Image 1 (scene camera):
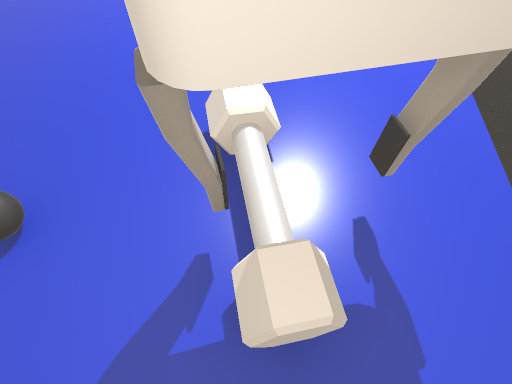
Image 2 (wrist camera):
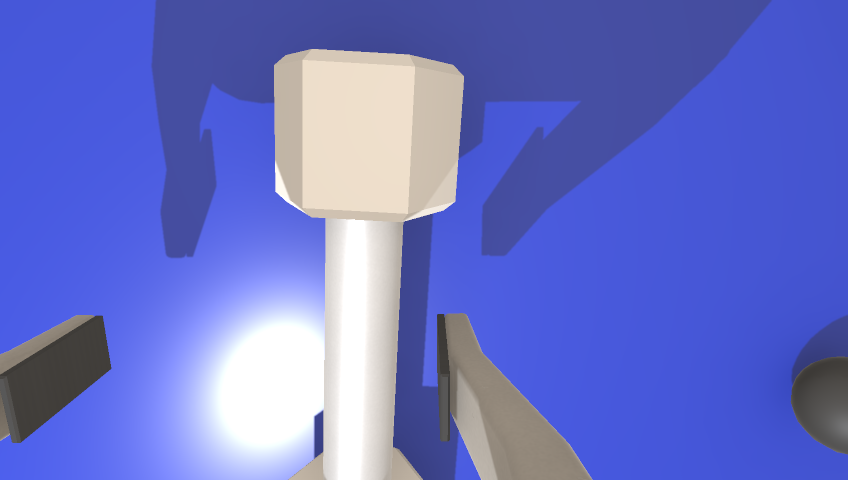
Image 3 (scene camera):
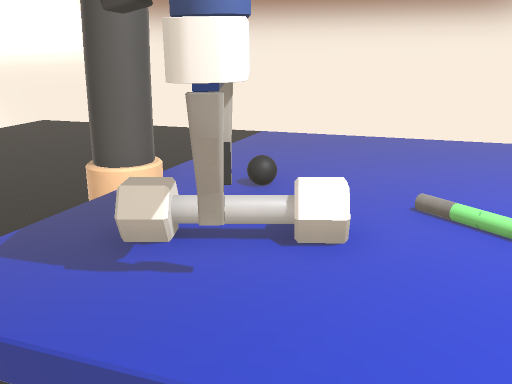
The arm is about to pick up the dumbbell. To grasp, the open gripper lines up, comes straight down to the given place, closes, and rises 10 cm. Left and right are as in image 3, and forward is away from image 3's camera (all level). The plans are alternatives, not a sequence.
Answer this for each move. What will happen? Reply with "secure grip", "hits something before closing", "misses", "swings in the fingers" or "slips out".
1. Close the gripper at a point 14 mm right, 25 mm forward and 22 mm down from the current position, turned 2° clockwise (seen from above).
secure grip
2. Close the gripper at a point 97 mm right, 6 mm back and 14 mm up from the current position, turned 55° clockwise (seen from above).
misses
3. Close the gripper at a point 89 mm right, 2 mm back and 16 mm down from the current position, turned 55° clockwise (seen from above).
slips out
